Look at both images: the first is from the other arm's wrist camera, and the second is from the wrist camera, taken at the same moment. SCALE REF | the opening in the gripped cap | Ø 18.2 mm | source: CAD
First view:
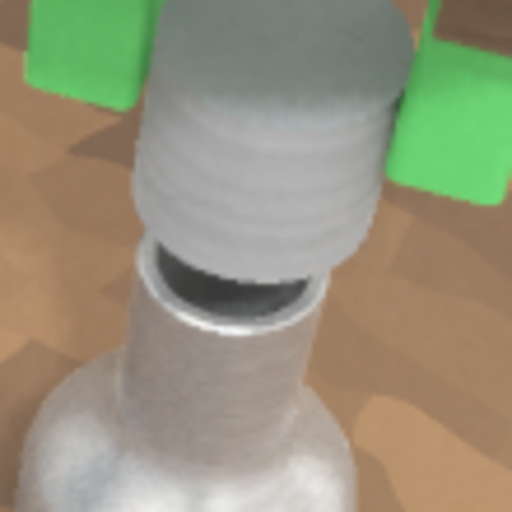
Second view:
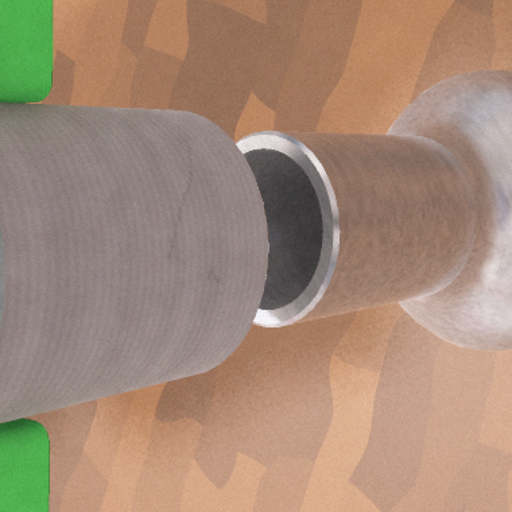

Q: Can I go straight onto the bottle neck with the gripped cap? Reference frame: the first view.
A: Yes. It's lined up and straight, so slide it straight on.
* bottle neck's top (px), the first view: (233, 258)
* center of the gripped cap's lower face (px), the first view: (252, 195)
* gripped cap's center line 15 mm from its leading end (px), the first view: (279, 67)
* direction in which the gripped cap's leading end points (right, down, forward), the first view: [-0.02, 0.61, 0.79]
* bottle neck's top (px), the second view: (263, 229)
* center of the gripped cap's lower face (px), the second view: (177, 242)
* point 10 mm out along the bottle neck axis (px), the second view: (155, 238)
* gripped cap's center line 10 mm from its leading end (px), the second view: (44, 255)
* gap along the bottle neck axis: 8.2 mm
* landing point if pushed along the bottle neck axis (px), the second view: (263, 234)
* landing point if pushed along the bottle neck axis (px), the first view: (238, 260)
